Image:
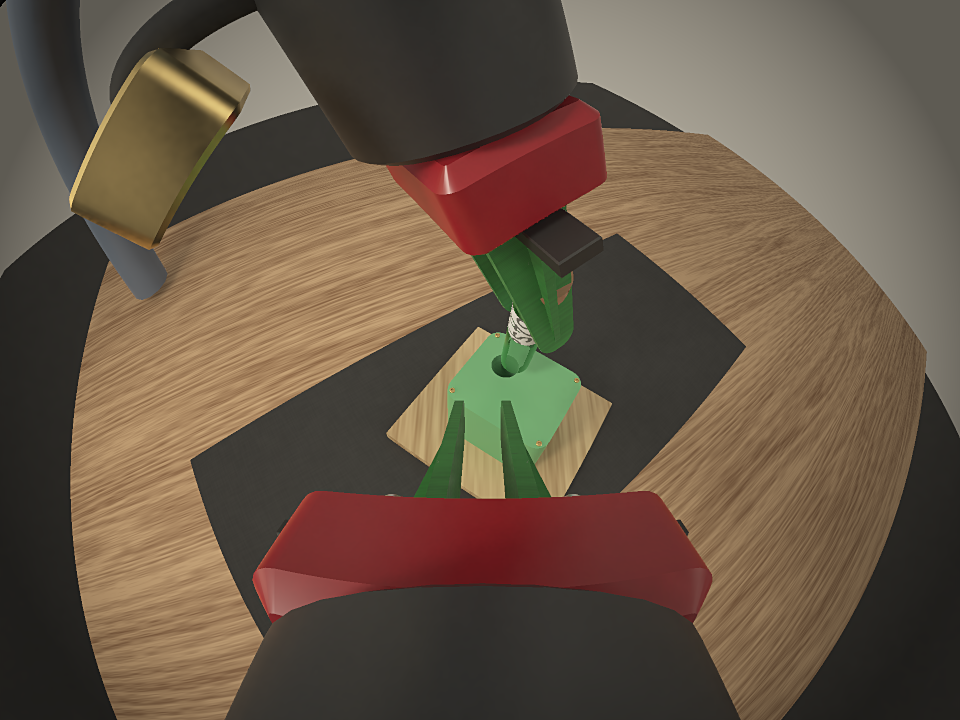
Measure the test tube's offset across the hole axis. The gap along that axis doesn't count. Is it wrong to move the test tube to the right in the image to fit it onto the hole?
Yes
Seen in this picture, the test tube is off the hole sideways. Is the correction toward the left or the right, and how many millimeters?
Toward the left, 6.1 mm
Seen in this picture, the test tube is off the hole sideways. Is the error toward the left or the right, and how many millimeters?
Toward the right, 6.1 mm
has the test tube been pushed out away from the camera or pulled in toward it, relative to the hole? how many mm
pulled in toward the camera, 8.5 mm
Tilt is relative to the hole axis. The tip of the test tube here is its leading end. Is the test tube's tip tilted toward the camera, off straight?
No.
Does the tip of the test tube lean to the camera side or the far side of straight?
It leans to the far side, by 17.0°.
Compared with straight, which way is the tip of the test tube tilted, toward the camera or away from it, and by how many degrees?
Away from the camera, 17.0°
